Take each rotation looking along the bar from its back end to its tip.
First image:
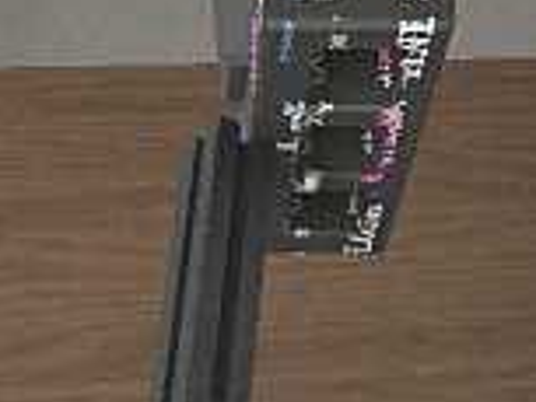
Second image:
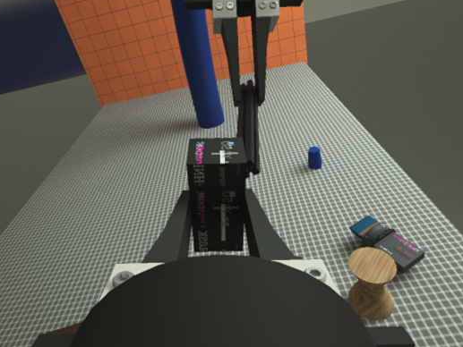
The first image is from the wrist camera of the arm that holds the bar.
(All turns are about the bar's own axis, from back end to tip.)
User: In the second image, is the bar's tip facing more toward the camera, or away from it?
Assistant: Toward
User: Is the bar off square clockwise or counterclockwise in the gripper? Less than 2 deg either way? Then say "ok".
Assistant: Clockwise
